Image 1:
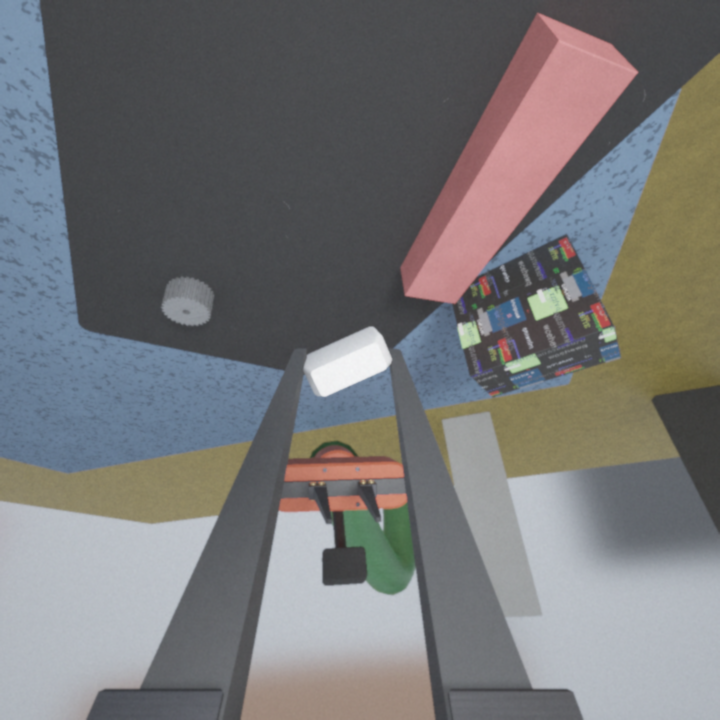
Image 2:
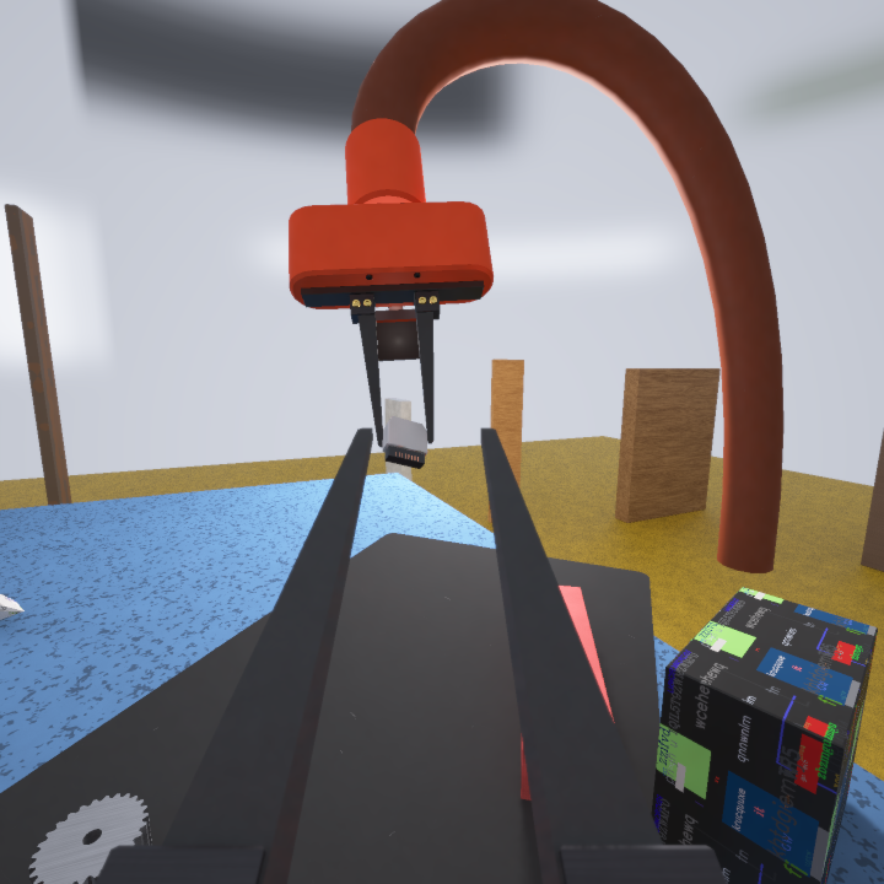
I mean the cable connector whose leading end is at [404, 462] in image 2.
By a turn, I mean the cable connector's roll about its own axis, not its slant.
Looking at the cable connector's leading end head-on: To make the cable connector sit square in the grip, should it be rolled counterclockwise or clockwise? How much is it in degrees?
24 deg counterclockwise

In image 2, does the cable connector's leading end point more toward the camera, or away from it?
Toward

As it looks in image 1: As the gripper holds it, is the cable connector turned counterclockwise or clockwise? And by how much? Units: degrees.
24 deg counterclockwise

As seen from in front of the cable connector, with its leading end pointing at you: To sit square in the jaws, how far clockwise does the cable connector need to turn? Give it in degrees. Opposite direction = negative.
-24
